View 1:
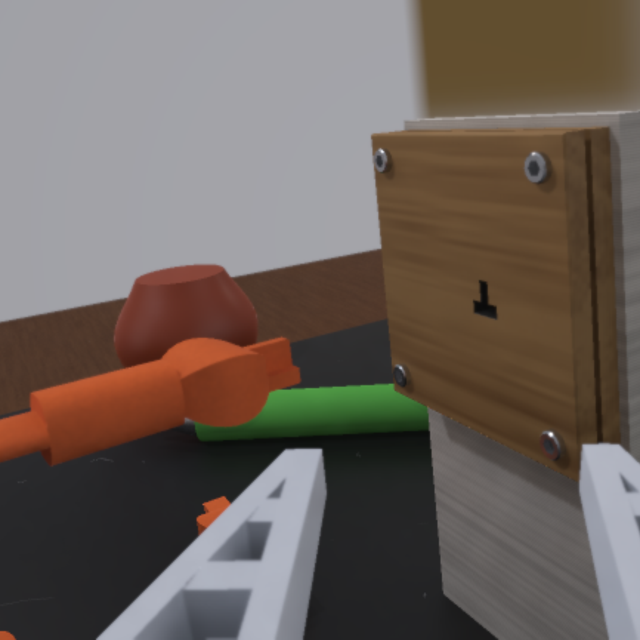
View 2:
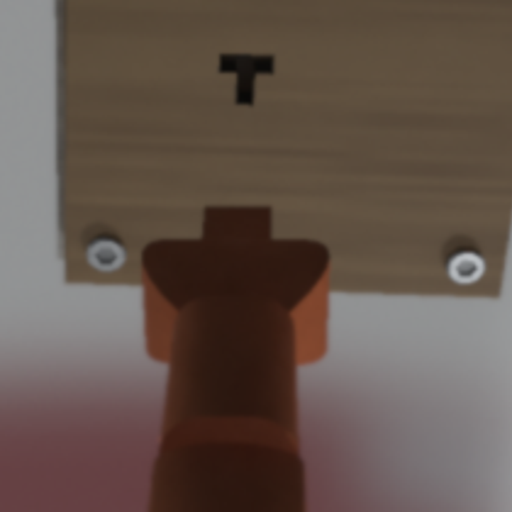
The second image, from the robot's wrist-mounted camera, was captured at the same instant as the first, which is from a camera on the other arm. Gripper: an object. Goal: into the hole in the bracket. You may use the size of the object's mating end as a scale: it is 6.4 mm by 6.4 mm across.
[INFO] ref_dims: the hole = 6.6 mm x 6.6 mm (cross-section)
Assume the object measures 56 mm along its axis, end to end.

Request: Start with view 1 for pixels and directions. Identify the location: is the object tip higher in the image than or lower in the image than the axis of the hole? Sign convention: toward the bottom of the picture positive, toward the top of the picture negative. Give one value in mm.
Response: 0.7
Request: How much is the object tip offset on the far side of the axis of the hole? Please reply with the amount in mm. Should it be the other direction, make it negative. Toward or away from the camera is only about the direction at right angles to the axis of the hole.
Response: -1.7
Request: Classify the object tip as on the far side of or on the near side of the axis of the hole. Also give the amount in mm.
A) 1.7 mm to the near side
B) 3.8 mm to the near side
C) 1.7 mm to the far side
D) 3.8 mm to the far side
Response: A
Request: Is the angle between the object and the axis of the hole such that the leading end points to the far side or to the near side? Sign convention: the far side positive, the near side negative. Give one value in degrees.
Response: 3
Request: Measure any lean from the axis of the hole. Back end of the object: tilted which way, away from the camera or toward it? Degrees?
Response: Toward the camera, 3°
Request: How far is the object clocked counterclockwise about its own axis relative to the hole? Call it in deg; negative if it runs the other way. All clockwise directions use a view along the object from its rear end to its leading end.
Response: 3
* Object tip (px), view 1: (288, 358)
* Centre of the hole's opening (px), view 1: (484, 298)
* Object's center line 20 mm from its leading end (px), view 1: (154, 396)
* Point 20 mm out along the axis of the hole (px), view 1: (391, 324)
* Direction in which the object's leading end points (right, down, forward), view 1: [0.78, -0.16, 0.61]
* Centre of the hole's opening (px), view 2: (245, 79)
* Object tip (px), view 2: (238, 234)
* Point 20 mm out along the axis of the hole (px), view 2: (251, 148)
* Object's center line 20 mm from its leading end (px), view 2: (233, 354)
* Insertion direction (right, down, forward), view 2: [0.00, -0.42, 0.91]
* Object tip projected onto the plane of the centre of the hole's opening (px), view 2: (230, 78)
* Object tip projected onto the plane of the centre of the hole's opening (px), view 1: (490, 301)
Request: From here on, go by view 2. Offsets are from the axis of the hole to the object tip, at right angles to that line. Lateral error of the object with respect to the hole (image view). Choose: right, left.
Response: Left
